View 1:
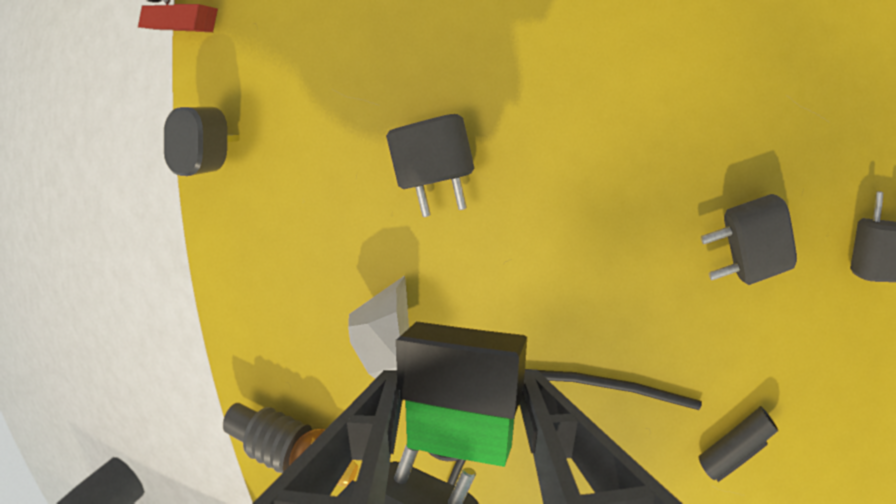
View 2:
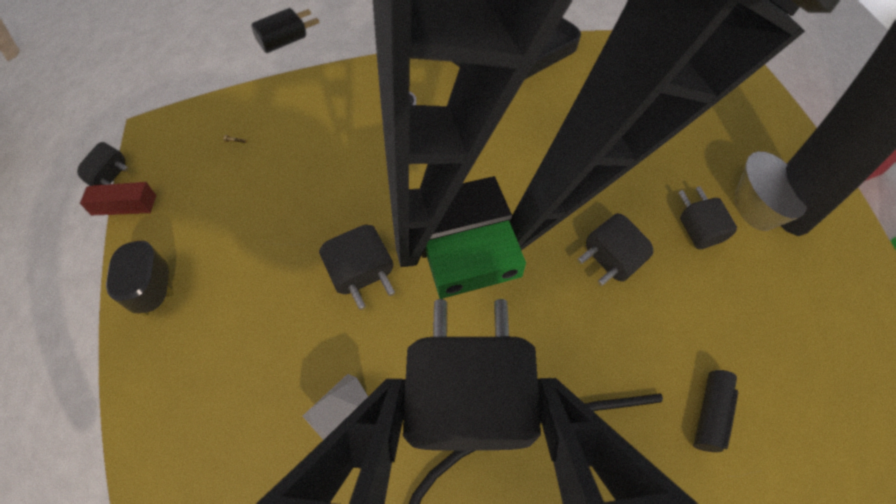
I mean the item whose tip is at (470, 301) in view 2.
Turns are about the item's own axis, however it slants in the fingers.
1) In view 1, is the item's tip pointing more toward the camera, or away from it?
Toward
